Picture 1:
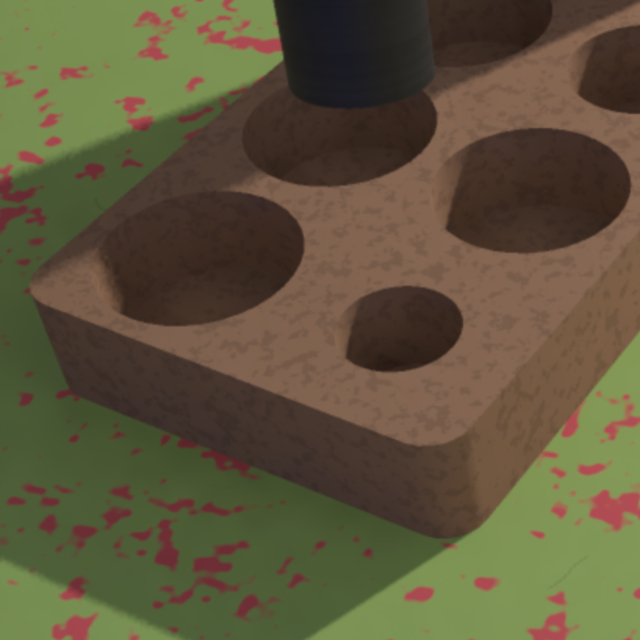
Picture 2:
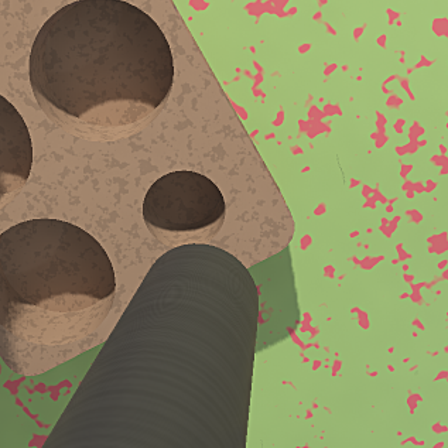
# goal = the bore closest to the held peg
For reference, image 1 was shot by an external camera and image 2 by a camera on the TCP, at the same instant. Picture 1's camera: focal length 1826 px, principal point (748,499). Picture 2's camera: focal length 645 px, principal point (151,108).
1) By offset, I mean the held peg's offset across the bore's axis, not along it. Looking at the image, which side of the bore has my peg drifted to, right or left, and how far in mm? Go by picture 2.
Right, 4.3 mm
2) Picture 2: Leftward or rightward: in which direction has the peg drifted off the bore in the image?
Rightward
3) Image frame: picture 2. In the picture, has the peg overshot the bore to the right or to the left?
It has overshot to the right.
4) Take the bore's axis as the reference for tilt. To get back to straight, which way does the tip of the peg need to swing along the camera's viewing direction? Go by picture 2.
Toward the camera
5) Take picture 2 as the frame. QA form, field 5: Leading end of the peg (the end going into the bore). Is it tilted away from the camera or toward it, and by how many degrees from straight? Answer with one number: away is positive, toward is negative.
6°
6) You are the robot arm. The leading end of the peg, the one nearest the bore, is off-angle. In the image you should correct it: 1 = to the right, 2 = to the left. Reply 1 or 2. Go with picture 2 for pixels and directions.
2
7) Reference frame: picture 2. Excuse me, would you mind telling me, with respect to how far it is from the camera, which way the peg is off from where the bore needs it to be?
Too near the camera
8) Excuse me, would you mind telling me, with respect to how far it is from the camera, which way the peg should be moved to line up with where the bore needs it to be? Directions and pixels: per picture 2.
Farther from the camera
